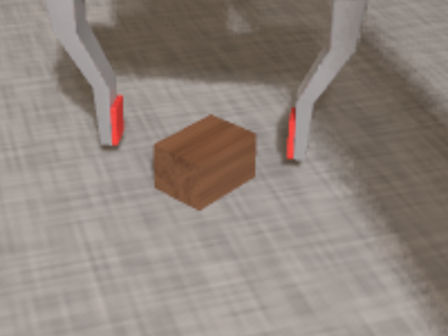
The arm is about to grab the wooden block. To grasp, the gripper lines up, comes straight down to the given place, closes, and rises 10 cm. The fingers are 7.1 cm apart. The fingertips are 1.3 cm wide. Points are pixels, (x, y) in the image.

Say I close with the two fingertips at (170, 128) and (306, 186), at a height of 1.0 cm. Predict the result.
It's held firmly, and lifts cleanly.
